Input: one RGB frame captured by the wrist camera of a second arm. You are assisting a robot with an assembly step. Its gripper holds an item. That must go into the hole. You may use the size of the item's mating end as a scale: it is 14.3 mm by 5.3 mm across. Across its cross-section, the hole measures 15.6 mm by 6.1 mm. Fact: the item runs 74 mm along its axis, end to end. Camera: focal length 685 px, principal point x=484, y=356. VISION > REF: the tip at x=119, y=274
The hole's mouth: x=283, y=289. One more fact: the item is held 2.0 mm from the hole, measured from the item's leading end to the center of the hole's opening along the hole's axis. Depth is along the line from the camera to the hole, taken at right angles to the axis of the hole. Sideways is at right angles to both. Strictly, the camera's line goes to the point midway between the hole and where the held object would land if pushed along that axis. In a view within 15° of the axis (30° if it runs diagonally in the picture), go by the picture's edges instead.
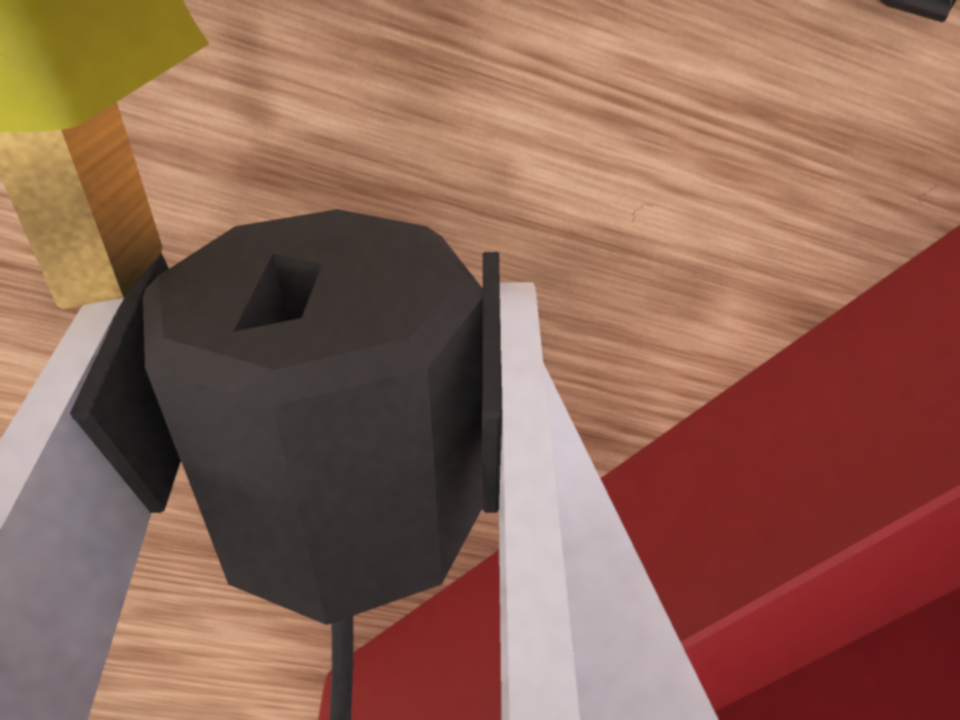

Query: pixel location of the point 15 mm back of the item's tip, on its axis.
x=66, y=127

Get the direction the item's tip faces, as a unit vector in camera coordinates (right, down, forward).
[0.01, 0.82, 0.58]

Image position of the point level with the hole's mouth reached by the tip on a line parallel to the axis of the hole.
x=125, y=291

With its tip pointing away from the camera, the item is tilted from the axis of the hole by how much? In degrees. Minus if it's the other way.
-2

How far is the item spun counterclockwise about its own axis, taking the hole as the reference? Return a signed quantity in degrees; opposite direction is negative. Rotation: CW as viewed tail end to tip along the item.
0

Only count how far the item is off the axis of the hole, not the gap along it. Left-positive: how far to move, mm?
-15.0 mm
